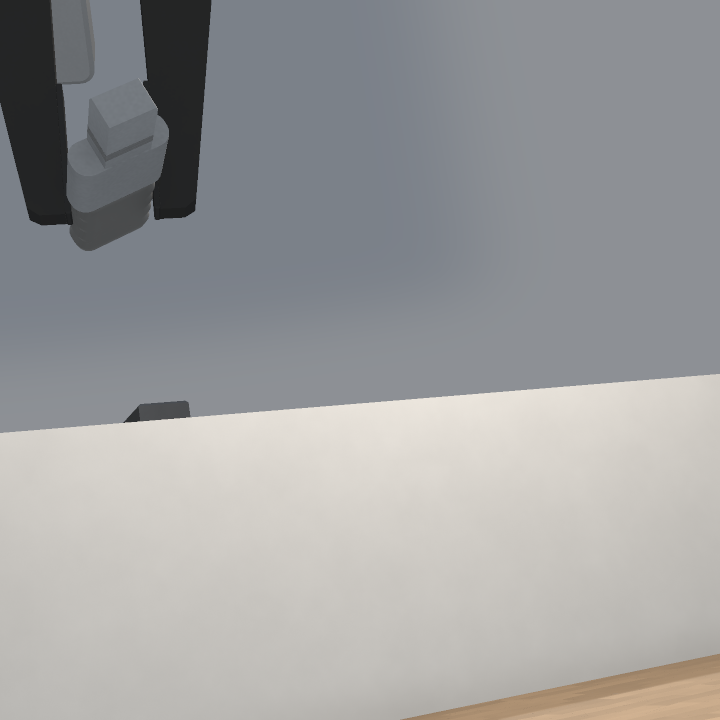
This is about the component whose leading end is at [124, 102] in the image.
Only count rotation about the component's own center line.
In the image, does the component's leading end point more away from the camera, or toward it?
Toward
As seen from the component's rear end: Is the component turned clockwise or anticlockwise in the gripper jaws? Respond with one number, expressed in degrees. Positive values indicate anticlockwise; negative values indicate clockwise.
-25
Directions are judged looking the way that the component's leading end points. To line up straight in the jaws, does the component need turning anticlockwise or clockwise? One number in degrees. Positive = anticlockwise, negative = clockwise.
25
